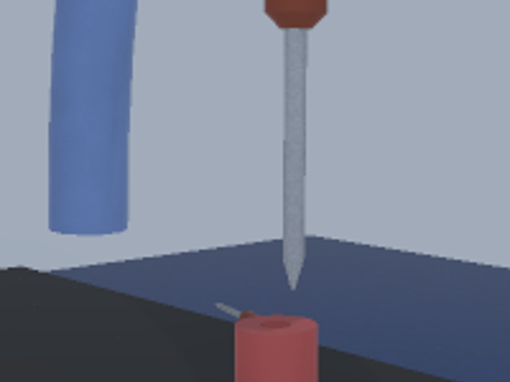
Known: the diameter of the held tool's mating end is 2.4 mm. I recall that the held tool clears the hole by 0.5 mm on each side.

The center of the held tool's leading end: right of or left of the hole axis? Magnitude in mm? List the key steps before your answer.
Tip at [293, 289], hole at [275, 324]
Gap along the axis ≈ 2.7 mm
Pushed straight in, it lands at [293, 313]
Its miss has a component of 17.5 px right
Scale that way ≈ 9.13 px/mm
Offset = 17.5 / 9.13 = 1.9 mm
Answer: Right, 1.9 mm

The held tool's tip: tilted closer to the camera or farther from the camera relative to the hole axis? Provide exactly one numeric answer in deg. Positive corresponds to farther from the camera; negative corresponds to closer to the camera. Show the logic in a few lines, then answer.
If it were straight, the held tool would be seen about 78° from end-on
It's seen about 79° from end-on
Its back end leans 79 - 78 = 1° farther from the camera, so its tip points closer to the camera
Answer: -1

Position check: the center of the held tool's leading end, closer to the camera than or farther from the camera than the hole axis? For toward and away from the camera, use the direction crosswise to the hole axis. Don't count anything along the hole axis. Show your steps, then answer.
Tip at [293, 289], hole at [275, 324]
Gap along the axis ≈ 2.7 mm
Pushed straight in, it lands at [293, 313]
Its miss has a component of 10.7 px farther from the camera
Scale that way ≈ 2.12 px/mm
Offset = 10.7 / 2.12 = 5.0 mm
Answer: Farther
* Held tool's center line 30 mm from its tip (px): [296, 19]
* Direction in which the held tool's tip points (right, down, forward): [-0.01, 1.00, 0.08]
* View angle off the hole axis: 76°
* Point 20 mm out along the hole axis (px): [274, 138]
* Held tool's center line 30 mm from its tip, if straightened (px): [291, 19]
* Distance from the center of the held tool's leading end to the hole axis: 5.4 mm
